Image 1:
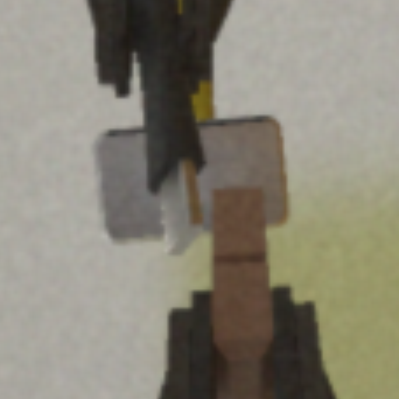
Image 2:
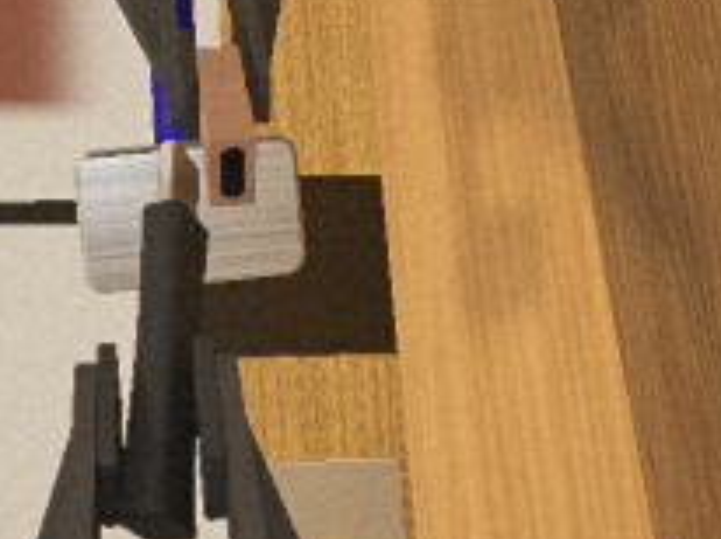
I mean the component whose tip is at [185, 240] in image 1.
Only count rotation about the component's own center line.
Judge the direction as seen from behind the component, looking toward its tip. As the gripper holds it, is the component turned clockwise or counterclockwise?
Counterclockwise
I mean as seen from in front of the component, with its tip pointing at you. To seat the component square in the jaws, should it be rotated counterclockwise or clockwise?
Counterclockwise
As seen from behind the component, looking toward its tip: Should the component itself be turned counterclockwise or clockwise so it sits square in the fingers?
Clockwise
